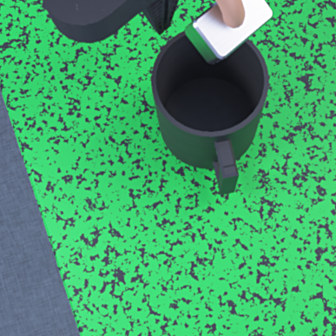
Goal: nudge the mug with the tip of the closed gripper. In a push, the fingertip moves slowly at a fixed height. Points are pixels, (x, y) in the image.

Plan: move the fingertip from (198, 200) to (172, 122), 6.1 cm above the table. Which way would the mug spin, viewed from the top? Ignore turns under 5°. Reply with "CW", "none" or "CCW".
CW
